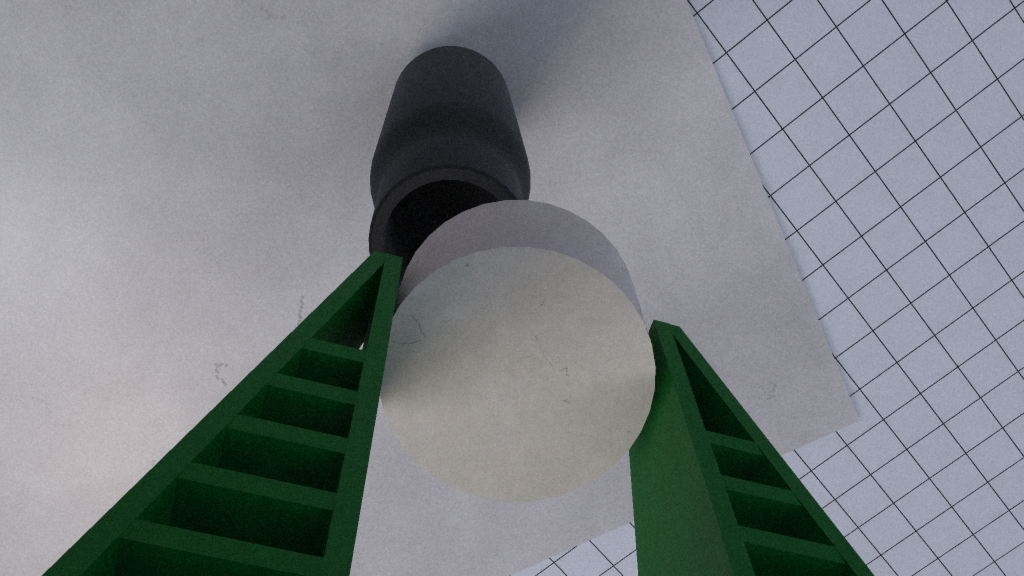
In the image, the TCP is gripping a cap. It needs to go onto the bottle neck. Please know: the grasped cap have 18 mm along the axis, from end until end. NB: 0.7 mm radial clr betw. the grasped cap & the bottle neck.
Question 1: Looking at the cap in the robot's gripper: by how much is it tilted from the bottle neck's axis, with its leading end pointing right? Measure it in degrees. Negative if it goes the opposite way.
3
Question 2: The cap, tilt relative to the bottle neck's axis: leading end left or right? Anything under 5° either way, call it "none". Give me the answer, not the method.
none
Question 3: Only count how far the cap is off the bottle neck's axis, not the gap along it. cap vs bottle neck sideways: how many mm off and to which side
7.5 mm, right
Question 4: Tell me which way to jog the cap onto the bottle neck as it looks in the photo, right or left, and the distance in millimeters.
Left, 7.5 millimeters
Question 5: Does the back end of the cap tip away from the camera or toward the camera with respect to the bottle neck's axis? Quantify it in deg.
Toward, 1°
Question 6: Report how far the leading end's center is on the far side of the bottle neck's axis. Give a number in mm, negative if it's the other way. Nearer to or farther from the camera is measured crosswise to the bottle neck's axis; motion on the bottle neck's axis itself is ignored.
1.9
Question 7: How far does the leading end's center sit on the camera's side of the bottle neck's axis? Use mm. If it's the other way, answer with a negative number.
-1.9
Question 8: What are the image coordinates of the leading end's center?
[517, 315]
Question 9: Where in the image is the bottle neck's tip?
[450, 244]
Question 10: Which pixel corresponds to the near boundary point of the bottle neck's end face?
[443, 168]
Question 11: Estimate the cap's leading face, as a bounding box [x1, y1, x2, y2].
[397, 200, 636, 423]
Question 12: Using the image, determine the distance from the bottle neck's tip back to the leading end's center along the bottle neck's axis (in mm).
22.6 mm
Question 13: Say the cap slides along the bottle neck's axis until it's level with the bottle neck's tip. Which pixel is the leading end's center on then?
[507, 254]
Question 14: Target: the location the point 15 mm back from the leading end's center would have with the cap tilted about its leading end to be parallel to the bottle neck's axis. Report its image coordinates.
[525, 369]
